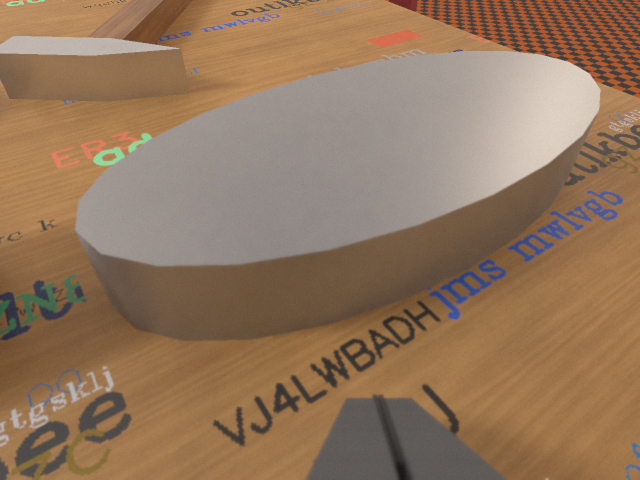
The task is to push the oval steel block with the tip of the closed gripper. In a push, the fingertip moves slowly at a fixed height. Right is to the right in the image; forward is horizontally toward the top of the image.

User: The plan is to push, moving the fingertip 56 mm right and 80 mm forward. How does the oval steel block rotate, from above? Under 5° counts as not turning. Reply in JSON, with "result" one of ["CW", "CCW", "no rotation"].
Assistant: {"result": "CCW"}

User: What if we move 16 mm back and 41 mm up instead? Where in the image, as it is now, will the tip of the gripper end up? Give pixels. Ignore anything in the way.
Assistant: (422, 414)
